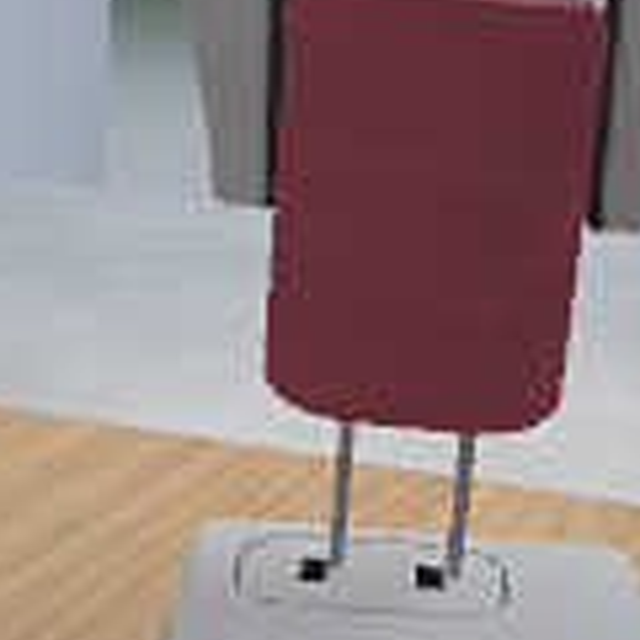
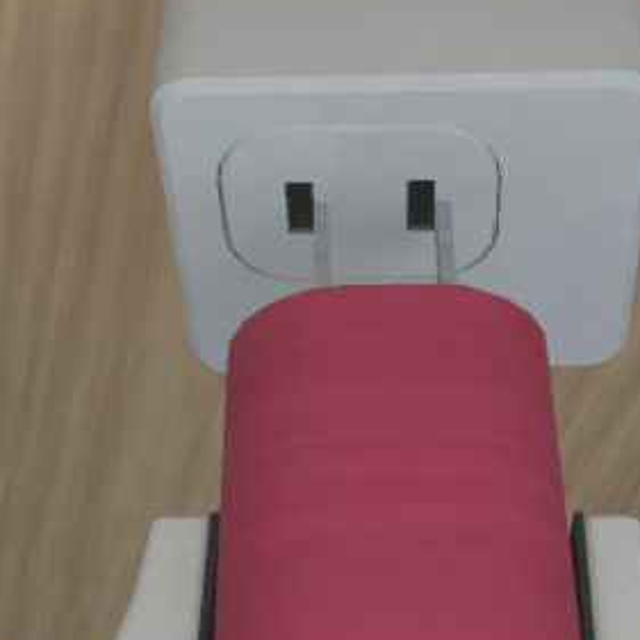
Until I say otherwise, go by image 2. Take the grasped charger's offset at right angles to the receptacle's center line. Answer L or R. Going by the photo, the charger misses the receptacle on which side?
R
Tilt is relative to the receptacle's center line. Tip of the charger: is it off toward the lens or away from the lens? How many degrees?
Toward the lens, 2°
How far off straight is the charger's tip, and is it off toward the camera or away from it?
2°, toward the camera
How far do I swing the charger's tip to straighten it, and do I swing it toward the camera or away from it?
2°, away from the camera
